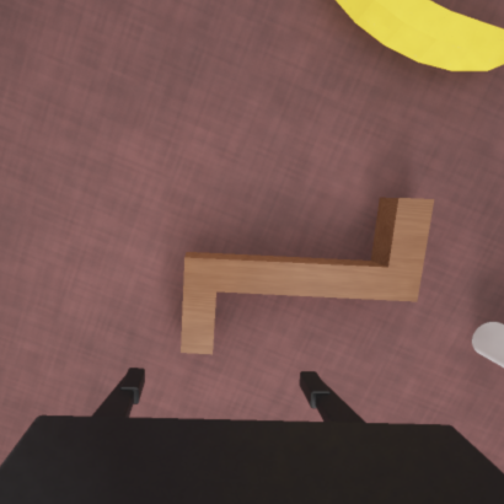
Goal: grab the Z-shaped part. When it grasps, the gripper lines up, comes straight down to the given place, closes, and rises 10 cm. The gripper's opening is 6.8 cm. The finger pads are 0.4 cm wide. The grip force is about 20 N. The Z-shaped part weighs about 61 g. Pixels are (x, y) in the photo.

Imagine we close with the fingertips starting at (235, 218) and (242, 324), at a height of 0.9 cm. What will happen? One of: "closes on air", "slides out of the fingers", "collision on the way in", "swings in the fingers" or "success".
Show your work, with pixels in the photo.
Way in: clear.
The fingers overlap it by 1.4 cm from their tips.
Width at the pads: 2.0 cm
Once gripped, the pads press on it about 5° from head-on.
Weight: about 61 g
Center of mass: (296, 275), 3.5 cm horizontally from the middle of where it's gripped
The pads can hold that.
Answer: success
